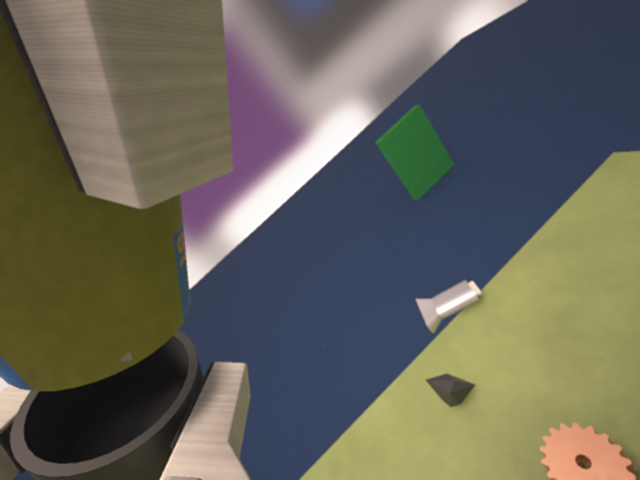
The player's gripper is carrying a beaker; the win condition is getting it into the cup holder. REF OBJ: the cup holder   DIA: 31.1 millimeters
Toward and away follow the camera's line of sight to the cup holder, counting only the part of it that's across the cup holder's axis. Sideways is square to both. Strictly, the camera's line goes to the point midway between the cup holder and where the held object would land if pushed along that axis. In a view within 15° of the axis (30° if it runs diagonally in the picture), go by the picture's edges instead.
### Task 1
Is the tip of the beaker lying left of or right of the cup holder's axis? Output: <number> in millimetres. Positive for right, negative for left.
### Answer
+3.5
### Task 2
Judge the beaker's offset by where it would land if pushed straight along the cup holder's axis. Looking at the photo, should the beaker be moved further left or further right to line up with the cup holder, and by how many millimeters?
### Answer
Further left, 3.5 mm
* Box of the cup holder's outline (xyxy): [23, 330, 189, 463]
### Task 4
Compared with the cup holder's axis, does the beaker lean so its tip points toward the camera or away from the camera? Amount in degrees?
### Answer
Toward, 3°
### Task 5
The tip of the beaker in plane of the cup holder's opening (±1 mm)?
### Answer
No
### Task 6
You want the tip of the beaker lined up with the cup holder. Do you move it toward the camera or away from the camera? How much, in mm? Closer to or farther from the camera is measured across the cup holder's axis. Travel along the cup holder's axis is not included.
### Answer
Away, 6.1 mm
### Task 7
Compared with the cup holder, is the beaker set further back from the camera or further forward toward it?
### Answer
Further forward
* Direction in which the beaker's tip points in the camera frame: [0.00, 0.89, 0.46]
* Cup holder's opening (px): (114, 383)
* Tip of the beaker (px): (106, 319)
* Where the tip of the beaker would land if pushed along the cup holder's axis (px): (141, 390)
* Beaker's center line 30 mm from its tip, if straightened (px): (23, 153)
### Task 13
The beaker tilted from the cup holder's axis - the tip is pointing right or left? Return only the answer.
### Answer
Left
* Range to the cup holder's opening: 8.7 cm
